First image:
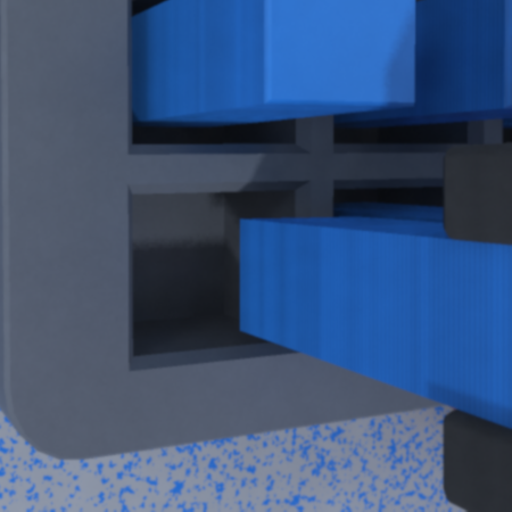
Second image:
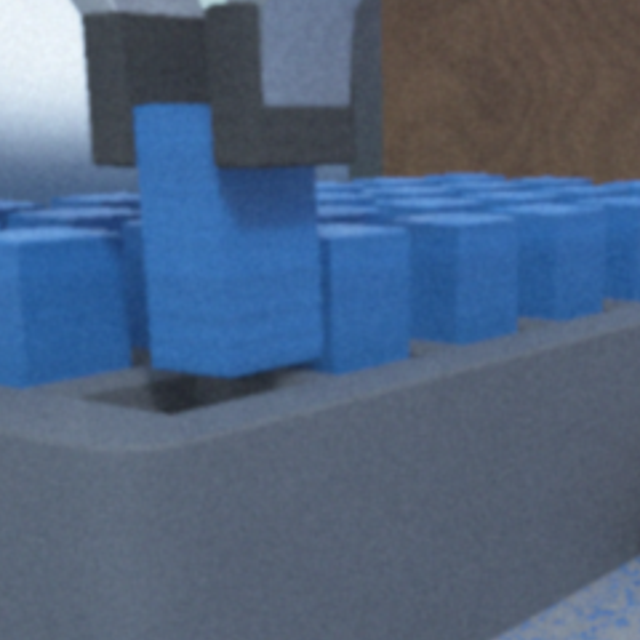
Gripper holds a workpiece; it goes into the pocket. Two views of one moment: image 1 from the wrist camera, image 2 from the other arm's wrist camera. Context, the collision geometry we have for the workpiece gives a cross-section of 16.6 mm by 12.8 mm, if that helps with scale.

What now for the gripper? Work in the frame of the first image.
Move the workpiece 0.21 cm down in the image and 0.90 cm closer to the camera. Then slide it straight in.
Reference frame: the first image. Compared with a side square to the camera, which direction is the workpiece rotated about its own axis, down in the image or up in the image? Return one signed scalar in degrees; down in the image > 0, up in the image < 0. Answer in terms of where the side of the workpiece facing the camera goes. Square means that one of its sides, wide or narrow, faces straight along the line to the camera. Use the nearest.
11
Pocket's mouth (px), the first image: x=223, y=271
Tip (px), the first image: x=297, y=271
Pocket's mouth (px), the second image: x=184, y=385
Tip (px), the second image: x=239, y=364
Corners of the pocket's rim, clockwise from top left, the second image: x=55, y=391, x=195, y=363, x=306, y=380, x=171, y=412
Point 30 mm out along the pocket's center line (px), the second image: x=172, y=124
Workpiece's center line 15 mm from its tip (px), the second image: x=232, y=241
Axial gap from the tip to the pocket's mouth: 0.13 cm
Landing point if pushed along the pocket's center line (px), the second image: x=239, y=374
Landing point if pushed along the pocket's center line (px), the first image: x=289, y=269
